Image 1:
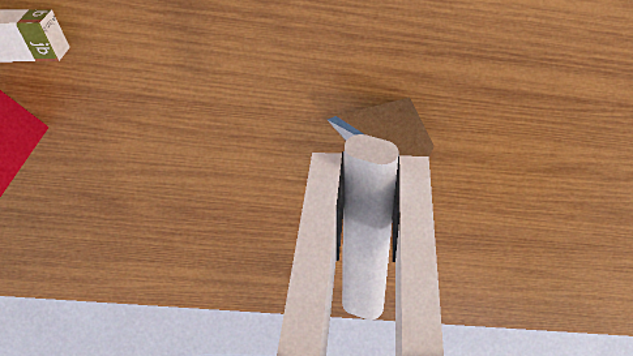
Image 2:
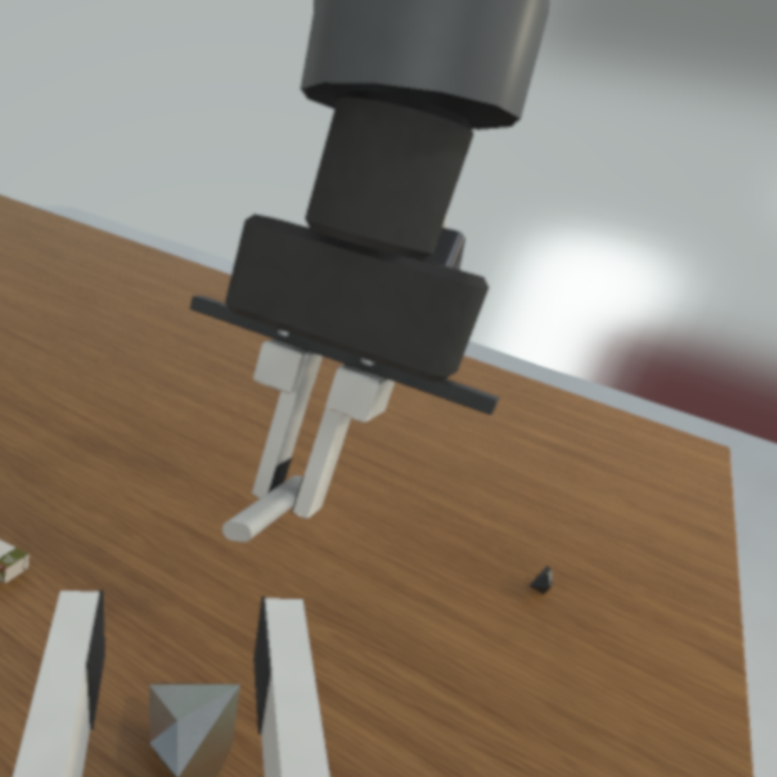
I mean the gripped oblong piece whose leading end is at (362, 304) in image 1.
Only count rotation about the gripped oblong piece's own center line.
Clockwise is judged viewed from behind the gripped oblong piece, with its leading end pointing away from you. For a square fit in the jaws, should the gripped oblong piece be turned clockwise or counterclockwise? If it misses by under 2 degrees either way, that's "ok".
counterclockwise
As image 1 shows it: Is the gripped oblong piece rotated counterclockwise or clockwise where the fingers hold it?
clockwise
